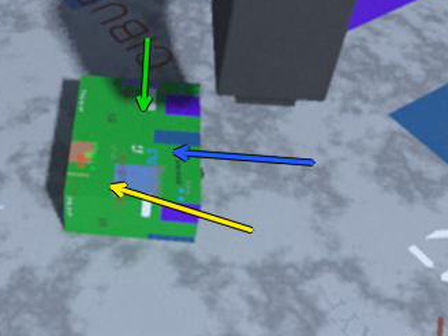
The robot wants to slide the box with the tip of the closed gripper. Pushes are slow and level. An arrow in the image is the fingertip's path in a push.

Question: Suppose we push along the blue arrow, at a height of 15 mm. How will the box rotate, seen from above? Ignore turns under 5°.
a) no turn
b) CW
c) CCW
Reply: a
